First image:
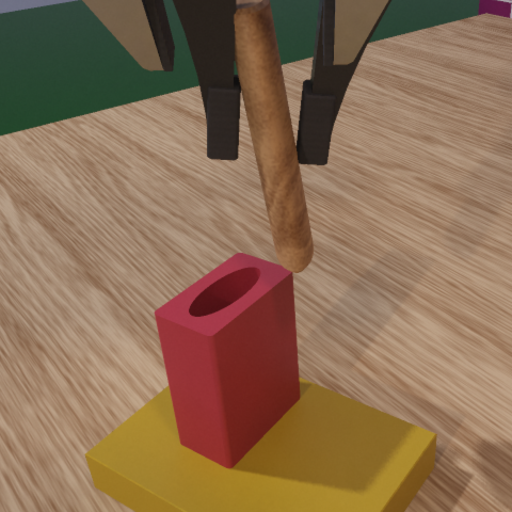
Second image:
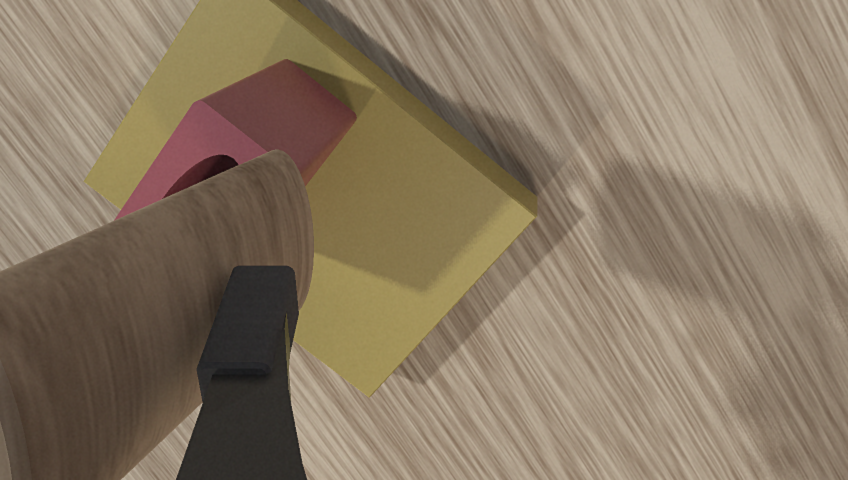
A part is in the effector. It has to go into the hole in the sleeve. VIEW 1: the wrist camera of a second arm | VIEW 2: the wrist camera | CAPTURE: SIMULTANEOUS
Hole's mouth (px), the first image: (226, 290)
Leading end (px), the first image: (295, 250)
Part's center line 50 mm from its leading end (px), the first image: (262, 85)
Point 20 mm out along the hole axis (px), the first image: (218, 233)
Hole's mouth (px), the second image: (189, 218)
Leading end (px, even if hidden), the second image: (284, 233)
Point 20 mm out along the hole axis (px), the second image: (141, 257)
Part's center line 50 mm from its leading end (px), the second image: (108, 356)
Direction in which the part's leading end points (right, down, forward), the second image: [0.25, -0.29, 0.93]
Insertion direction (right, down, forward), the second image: [0.13, -0.34, 0.93]
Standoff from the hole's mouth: 11.1 mm
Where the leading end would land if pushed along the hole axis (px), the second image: (302, 213)
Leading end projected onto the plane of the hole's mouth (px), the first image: (296, 281)
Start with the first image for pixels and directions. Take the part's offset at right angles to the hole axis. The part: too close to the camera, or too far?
Too far
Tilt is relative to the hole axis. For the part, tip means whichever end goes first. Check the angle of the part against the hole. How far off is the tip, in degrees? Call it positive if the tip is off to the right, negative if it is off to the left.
+6.7°
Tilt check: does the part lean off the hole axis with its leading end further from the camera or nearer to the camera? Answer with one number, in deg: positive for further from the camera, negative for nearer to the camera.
-3.1
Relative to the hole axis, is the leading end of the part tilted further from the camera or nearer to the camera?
Nearer
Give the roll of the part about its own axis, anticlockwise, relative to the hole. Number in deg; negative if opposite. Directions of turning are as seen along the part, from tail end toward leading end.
+39.0
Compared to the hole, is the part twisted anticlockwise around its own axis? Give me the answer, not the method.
Yes
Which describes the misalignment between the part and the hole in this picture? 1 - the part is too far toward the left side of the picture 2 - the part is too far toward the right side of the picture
2
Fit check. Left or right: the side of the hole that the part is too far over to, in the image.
Right
